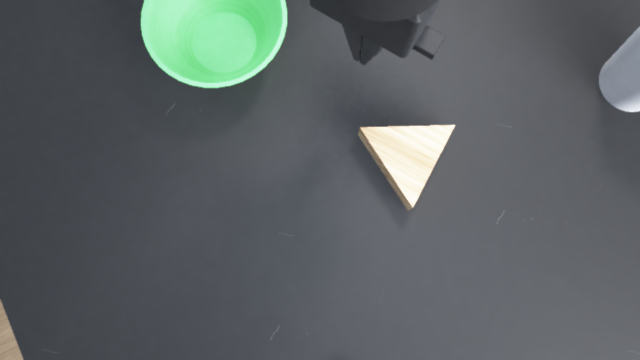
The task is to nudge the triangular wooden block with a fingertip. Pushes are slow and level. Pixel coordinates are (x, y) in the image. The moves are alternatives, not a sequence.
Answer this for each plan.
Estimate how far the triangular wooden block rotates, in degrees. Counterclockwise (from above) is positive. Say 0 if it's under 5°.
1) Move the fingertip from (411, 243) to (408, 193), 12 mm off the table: 0
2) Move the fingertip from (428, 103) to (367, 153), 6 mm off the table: 30
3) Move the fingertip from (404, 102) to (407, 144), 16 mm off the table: 0
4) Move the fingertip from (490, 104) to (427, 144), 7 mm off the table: 0
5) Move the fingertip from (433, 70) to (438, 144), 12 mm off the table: -25
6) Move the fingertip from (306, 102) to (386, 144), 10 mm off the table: 0
